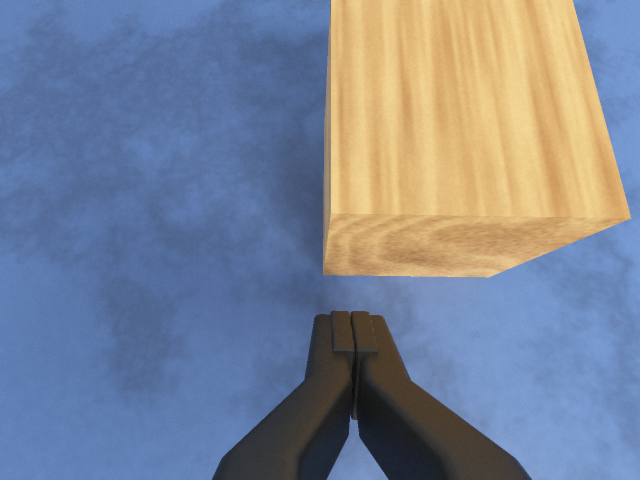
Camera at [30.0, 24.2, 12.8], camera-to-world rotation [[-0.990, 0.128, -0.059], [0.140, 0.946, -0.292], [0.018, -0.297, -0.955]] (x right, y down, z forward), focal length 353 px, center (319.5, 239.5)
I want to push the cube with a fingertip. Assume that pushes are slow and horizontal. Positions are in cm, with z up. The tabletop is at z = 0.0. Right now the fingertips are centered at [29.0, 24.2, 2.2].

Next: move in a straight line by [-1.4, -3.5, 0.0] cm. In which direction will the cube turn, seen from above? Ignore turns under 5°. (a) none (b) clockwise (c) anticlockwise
b

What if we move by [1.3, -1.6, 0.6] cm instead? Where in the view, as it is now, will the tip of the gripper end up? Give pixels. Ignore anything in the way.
[297, 292]

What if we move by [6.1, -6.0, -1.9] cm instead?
[160, 206]

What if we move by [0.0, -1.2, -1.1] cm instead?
[338, 307]

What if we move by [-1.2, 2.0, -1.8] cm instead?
[388, 402]
